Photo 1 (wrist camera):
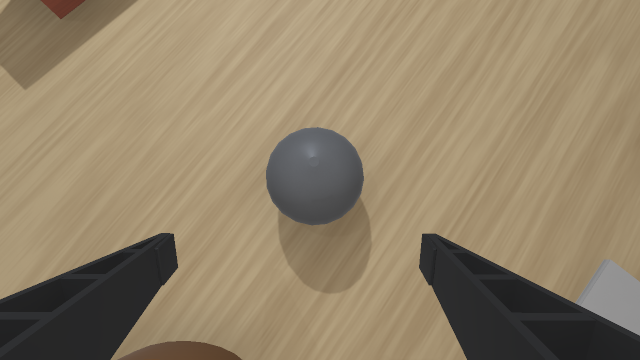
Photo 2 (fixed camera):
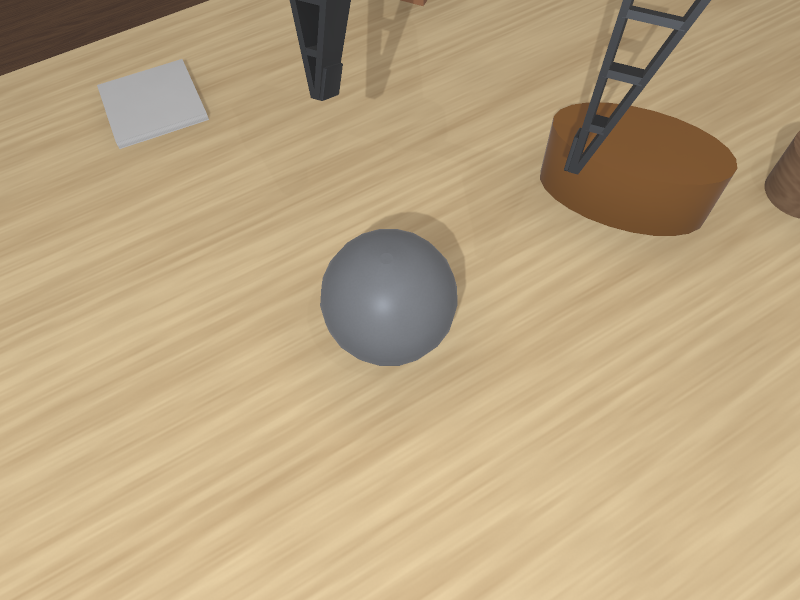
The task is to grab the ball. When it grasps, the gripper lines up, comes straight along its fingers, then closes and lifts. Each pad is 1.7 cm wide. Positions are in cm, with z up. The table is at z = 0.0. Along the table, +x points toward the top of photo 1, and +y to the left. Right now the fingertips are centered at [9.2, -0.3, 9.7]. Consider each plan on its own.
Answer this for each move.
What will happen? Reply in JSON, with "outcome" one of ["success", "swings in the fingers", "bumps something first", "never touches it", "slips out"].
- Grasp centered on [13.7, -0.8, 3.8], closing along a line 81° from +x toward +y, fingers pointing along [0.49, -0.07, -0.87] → {"outcome": "success"}
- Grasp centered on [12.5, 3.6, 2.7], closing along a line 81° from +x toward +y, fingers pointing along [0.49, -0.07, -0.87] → {"outcome": "bumps something first"}
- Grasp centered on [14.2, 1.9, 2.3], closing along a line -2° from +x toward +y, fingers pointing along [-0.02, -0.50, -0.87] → {"outcome": "slips out"}
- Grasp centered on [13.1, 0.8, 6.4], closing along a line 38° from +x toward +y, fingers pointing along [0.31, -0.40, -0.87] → {"outcome": "never touches it"}
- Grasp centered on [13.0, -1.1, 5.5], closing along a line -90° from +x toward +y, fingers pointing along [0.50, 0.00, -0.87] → {"outcome": "slips out"}
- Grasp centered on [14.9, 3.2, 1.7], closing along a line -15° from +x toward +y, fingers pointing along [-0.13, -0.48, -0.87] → {"outcome": "never touches it"}
